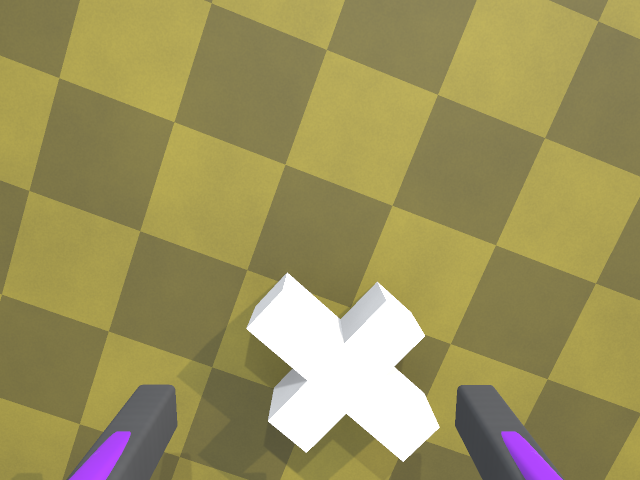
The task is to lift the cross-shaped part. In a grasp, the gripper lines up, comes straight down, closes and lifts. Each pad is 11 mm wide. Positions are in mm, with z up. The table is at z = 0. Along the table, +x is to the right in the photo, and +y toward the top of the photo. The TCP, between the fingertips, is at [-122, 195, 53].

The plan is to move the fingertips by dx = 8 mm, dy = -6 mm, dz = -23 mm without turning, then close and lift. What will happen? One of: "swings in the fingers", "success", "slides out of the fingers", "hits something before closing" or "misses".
misses

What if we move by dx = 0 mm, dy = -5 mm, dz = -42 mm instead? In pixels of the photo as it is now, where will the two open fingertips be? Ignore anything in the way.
[211, 358] and [421, 358]

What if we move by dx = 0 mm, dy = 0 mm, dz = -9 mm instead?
[186, 390] and [446, 390]
